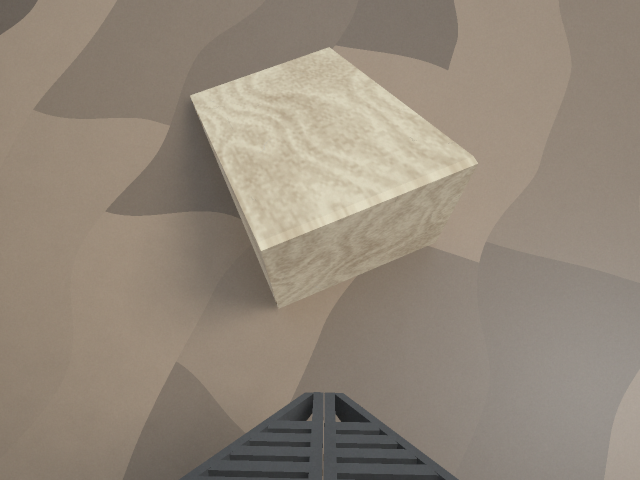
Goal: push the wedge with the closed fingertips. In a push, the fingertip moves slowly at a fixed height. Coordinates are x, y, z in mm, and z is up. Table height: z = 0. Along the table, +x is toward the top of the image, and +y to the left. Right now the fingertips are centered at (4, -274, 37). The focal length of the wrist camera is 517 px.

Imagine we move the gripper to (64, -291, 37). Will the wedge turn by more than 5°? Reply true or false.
true

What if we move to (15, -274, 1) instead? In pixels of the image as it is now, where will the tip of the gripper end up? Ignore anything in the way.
(321, 370)

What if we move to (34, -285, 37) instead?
(372, 258)

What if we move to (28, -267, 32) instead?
(290, 288)

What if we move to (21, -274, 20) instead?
(323, 332)

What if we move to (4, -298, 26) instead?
(436, 406)

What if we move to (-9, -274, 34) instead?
(324, 473)

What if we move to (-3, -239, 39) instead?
(132, 442)
